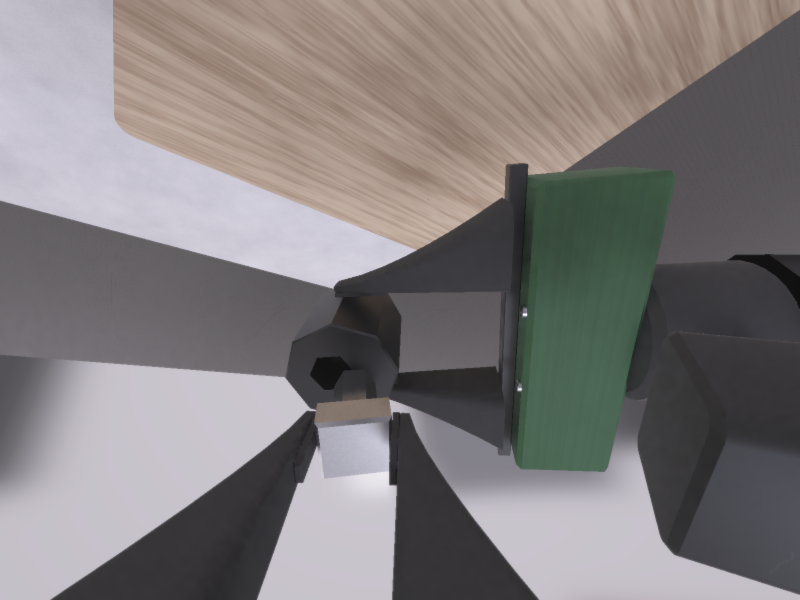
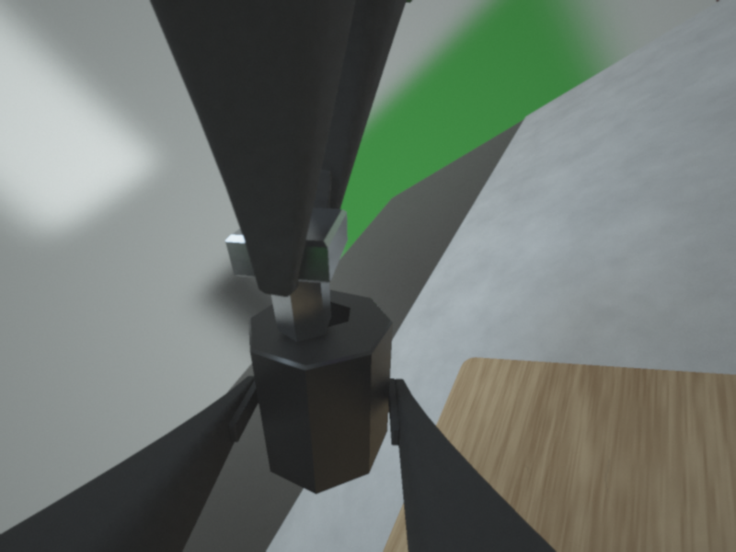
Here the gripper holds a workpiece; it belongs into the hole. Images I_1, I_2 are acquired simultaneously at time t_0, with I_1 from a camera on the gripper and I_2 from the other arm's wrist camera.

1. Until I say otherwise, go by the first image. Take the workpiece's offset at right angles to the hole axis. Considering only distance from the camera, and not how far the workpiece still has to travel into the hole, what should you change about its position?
Move it closer to the camera
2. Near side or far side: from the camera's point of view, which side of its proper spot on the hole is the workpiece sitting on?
Far side
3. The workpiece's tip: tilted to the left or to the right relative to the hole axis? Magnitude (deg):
Left, 8°
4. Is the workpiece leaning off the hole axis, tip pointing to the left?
Yes
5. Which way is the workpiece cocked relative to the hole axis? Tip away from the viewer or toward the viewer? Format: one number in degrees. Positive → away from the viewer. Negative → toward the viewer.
4
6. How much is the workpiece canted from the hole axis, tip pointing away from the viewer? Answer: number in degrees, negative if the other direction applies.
4
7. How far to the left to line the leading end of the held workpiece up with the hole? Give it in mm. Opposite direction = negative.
9
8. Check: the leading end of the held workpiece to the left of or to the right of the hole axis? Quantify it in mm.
Right, 9 mm
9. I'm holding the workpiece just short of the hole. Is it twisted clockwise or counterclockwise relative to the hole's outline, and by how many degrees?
Clockwise, 6 degrees.
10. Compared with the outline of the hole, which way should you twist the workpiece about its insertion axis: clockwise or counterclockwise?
Twist it counterclockwise.
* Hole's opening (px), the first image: (331,373)
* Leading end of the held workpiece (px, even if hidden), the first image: (355,384)
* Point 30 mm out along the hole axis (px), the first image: (309,437)
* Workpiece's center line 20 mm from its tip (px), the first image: (355,422)
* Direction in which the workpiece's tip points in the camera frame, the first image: [-0.13, -0.38, 0.91]
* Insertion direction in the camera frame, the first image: [0.02, -0.40, 0.91]
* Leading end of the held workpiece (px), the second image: (305,324)
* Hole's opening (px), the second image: (325,313)
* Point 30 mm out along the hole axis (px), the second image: (321,217)
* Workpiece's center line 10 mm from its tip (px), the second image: (302,295)
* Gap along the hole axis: 1 mm
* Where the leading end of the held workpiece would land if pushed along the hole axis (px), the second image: (305,328)
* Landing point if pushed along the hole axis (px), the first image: (355,381)
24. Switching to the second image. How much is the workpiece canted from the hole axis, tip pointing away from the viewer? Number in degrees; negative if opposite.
9
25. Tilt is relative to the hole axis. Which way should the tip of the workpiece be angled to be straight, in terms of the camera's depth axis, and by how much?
Toward the camera, 9°
